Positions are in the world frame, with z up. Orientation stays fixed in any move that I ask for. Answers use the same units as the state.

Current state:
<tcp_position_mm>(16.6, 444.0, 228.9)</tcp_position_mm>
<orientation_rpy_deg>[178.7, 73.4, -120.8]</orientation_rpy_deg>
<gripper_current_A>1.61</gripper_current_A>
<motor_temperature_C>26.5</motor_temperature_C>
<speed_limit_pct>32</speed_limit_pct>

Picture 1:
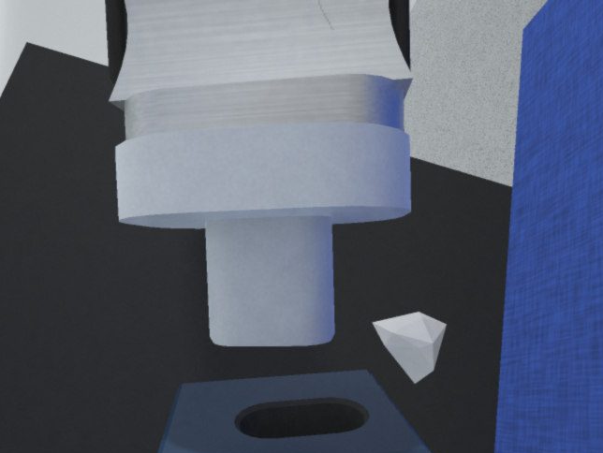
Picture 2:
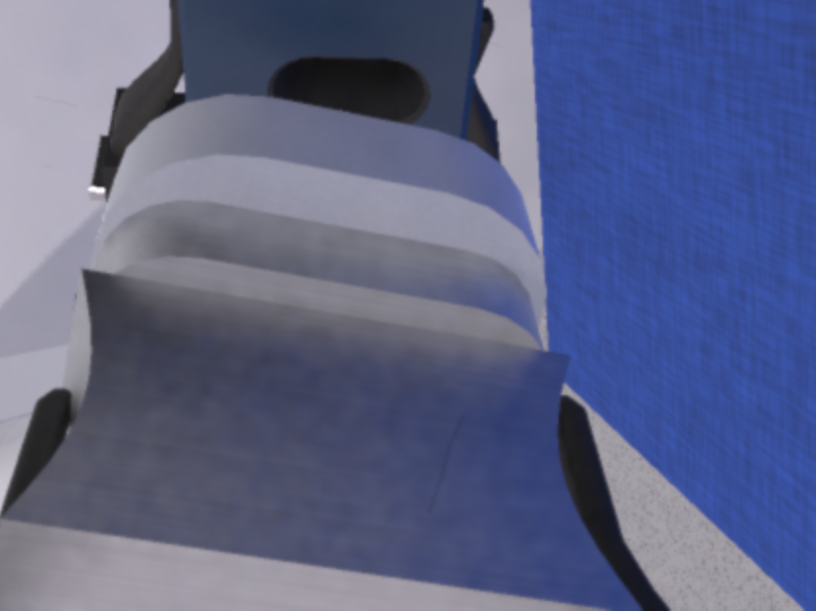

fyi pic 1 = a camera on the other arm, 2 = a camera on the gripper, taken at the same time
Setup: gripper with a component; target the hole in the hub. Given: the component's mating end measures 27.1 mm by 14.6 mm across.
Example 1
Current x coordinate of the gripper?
16.6
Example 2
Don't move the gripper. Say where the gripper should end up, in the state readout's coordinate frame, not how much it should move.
(16.6, 444.0, 228.9)
